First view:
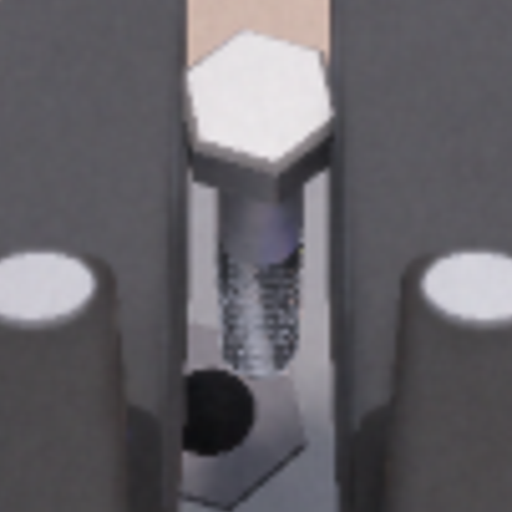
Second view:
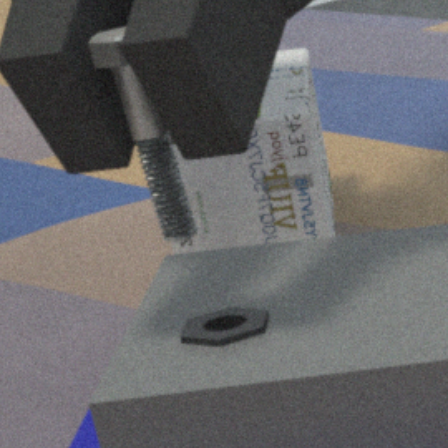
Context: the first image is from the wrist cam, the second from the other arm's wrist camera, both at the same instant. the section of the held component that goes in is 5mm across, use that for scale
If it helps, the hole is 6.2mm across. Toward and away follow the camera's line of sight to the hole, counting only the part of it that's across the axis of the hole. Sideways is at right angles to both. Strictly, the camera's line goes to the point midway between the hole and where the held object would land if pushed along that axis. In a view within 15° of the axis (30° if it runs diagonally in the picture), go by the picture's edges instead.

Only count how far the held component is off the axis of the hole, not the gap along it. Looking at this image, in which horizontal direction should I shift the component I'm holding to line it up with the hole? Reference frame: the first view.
To the left.
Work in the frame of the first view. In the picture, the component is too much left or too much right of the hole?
Too much right
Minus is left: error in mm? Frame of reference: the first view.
3.8 mm
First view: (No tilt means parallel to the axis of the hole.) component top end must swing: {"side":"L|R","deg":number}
{"side":"L","deg":4}
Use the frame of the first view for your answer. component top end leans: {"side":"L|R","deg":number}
{"side":"R","deg":4}
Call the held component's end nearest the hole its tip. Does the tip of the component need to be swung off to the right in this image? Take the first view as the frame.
Yes.
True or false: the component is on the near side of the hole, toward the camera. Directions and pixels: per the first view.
True
